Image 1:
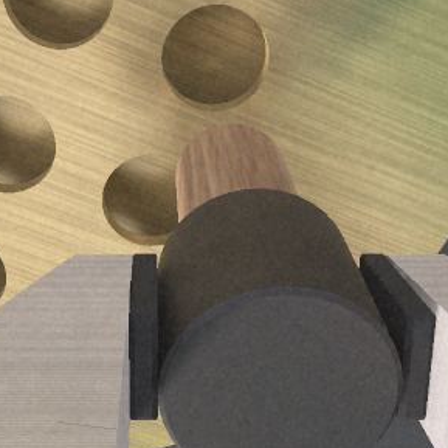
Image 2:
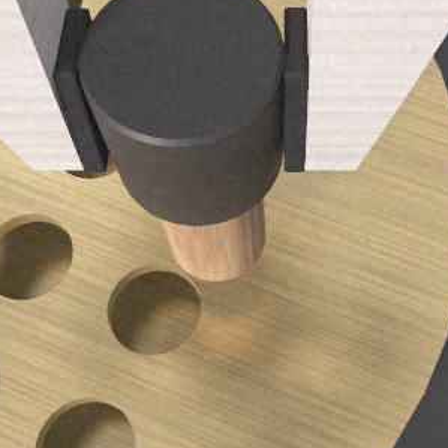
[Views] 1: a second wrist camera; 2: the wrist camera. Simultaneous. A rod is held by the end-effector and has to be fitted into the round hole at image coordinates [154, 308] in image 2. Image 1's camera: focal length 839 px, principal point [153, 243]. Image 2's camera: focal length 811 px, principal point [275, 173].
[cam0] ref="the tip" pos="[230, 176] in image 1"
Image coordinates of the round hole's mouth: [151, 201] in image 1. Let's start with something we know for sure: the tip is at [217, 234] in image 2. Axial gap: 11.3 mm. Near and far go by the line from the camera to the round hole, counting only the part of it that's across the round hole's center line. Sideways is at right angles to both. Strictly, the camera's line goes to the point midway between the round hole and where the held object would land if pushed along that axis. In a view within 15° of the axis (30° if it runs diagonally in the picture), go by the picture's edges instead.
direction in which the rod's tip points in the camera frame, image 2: [0.01, 0.43, 0.90]
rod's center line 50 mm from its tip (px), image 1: [279, 394]
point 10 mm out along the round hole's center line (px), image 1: [151, 228]
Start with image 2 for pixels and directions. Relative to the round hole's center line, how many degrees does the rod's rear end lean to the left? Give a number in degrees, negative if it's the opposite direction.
0.0
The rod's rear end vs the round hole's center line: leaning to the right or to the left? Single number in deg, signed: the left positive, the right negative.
0.0
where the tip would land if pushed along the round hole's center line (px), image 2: [222, 258]
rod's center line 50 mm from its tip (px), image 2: [181, 54]
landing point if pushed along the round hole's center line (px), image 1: [224, 148]
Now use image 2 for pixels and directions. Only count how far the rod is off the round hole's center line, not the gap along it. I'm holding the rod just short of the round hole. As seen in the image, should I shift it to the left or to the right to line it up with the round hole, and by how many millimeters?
To the left, 13.1 mm
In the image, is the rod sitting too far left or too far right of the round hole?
Right
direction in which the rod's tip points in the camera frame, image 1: [0.00, -0.44, 0.90]
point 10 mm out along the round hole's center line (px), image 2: [144, 290]
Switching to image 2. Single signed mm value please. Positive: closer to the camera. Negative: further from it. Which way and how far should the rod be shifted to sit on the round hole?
4.2
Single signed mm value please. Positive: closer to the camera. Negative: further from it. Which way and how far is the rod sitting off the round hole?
-4.2
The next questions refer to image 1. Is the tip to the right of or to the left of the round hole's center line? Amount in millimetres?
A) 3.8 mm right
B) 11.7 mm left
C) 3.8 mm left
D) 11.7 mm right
D
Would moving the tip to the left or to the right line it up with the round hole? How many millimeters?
left, 11.7 mm
